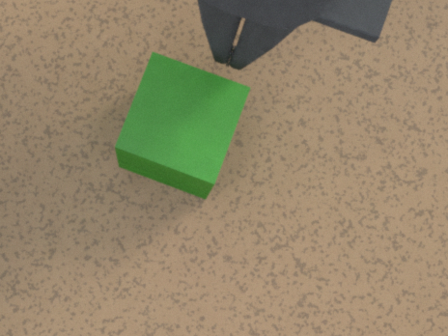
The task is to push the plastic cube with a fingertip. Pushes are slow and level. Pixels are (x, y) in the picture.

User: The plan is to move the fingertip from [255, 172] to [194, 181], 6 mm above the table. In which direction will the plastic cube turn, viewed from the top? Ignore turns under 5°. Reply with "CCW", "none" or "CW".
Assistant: CW

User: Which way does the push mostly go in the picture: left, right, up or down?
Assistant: left
